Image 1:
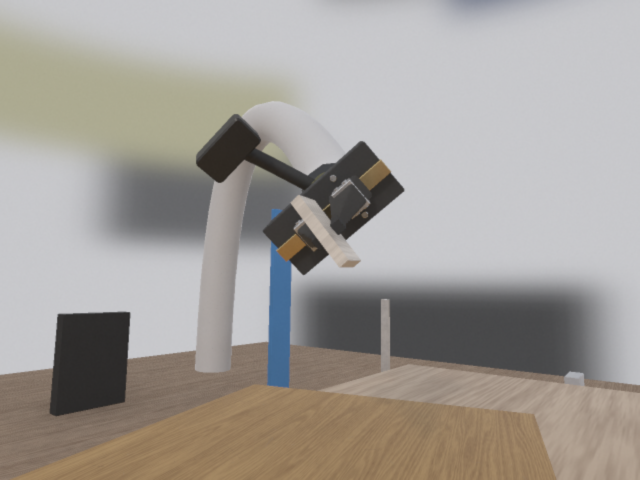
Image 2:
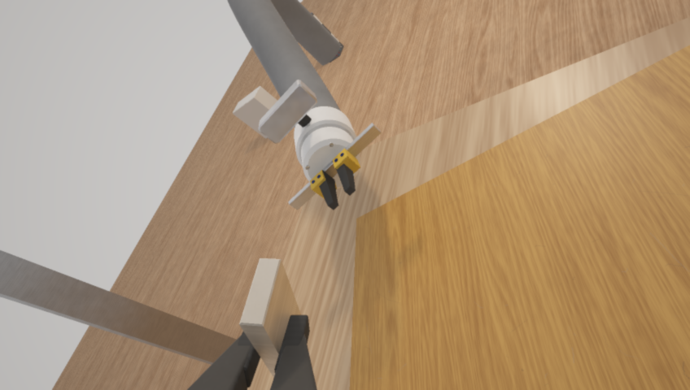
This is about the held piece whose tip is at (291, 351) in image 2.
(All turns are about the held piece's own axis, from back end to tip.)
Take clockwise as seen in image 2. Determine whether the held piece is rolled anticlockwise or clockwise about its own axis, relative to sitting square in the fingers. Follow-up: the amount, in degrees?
Clockwise, 5°
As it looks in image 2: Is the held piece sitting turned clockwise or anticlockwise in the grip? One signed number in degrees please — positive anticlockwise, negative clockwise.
-5
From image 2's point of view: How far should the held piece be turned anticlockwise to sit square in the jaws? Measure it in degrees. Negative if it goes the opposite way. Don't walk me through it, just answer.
5
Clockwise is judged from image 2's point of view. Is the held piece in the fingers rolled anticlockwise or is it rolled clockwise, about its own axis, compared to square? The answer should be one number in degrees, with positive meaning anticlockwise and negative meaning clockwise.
-5
